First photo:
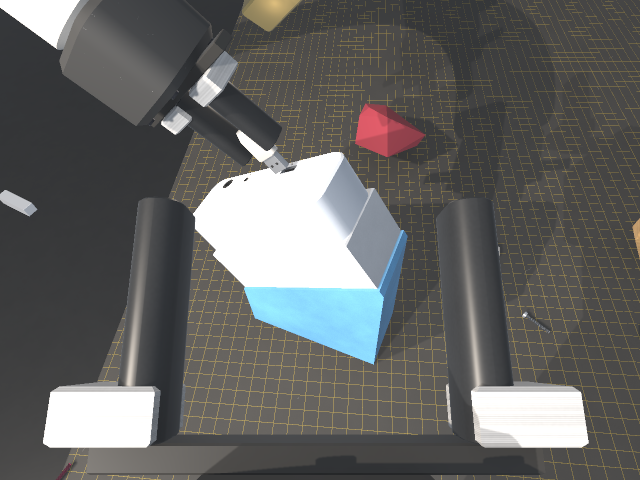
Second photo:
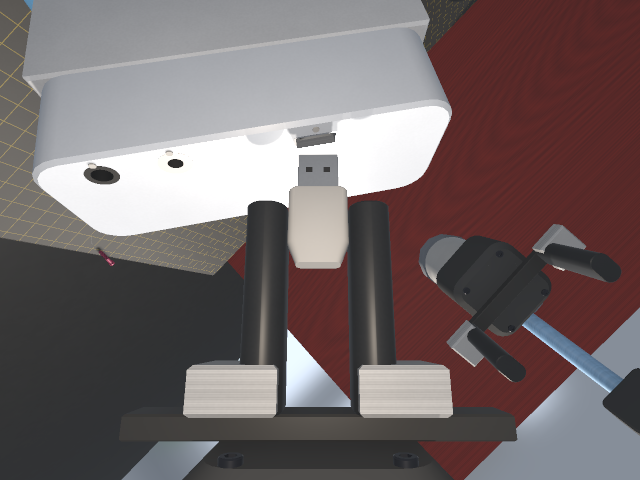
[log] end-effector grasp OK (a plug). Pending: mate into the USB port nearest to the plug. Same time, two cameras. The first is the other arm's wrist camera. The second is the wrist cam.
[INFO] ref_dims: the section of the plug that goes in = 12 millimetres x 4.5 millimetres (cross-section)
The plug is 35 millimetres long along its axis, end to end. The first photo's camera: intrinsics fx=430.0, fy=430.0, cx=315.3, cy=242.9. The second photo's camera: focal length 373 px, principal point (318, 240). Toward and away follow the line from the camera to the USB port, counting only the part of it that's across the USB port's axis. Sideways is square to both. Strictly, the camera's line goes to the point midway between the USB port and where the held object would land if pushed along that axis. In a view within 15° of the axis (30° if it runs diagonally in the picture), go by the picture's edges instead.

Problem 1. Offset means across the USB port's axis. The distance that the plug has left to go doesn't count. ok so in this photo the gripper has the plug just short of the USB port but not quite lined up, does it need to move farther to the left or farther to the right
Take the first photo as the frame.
farther to the right
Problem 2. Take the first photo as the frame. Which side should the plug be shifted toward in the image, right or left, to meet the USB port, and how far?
Right, 3.1 mm
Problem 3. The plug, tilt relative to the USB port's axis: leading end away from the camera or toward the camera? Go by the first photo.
toward
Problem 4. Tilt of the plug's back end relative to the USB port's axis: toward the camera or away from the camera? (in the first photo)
away
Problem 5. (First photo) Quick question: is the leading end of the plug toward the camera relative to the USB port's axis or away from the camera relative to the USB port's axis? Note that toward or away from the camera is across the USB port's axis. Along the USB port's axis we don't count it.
toward
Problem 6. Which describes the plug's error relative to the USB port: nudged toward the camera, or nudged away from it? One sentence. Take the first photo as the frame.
It's nudged toward the camera.
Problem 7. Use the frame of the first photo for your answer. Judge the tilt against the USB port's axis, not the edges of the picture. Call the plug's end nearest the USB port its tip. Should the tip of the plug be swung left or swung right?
It should be swung left.
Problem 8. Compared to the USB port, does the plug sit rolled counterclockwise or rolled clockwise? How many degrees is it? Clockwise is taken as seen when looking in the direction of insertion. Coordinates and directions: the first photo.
0.0°
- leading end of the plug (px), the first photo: (282, 169)
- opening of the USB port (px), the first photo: (288, 169)
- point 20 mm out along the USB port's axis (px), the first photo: (270, 145)
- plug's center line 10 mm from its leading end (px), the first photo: (271, 157)
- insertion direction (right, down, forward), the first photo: [0.52, 0.66, 0.54]
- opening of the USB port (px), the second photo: (316, 140)
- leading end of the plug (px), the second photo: (318, 158)
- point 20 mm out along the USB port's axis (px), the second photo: (329, 196)
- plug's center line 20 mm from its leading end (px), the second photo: (318, 215)
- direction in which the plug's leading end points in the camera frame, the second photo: [0.00, -0.91, 0.41]
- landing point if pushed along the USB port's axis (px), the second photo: (315, 148)
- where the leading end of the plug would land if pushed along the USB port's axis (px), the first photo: (285, 173)
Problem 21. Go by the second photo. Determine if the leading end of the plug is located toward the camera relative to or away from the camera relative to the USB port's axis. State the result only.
away
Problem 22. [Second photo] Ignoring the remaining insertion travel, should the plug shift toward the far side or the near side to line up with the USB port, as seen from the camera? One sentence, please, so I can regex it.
It should shift toward the near side.
